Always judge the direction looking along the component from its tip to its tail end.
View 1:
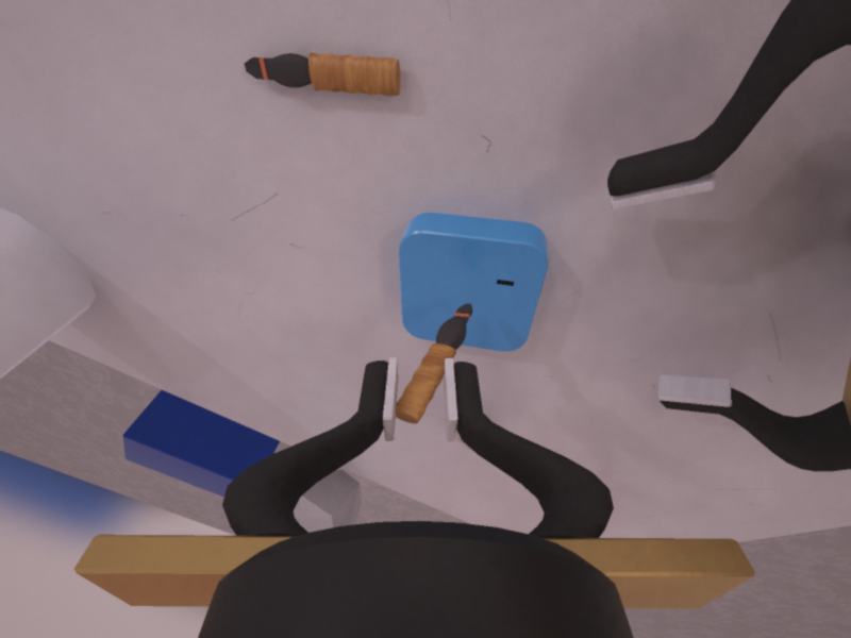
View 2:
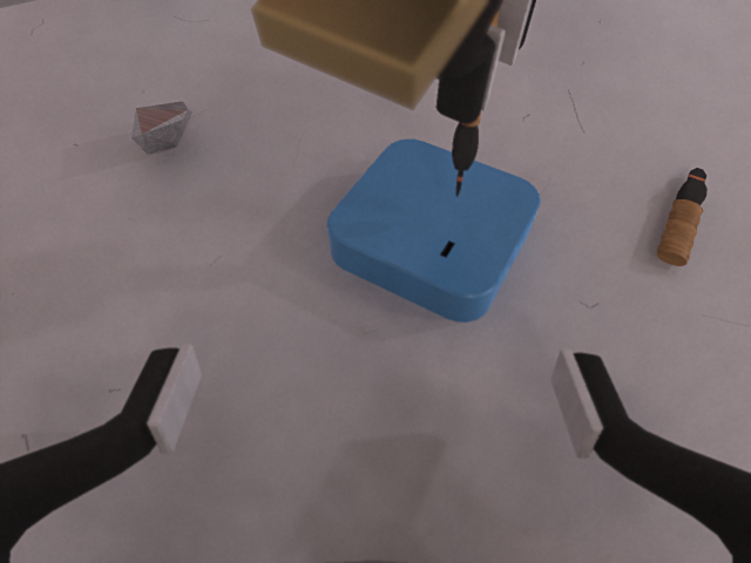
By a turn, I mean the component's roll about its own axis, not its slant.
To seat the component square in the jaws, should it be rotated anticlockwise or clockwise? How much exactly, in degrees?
23° anticlockwise

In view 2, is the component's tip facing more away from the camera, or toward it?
Away

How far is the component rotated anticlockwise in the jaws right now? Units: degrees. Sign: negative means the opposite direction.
-23
